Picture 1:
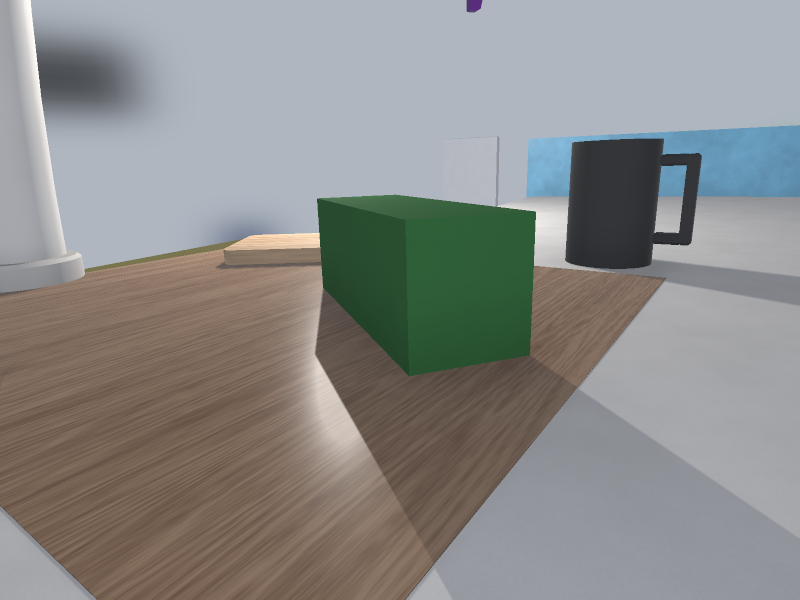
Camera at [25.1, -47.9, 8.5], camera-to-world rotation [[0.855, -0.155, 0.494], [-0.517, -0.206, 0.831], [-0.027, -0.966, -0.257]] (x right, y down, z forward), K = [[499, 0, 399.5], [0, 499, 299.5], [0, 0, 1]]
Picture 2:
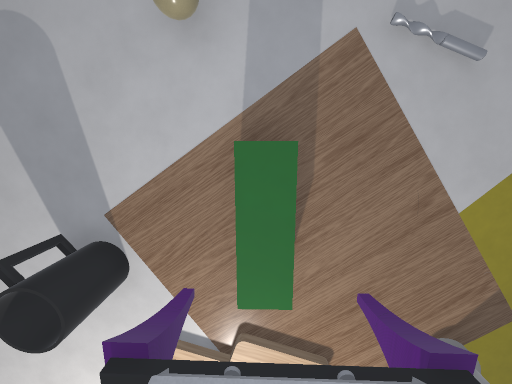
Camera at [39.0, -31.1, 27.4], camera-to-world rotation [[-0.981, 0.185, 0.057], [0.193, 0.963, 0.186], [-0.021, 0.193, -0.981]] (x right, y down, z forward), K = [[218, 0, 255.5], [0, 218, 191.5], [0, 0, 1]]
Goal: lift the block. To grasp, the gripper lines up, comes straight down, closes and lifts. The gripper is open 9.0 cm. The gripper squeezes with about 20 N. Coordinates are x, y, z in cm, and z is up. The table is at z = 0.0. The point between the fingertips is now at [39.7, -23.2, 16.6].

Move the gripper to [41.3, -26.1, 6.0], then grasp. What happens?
A finger hits the block on the way in.
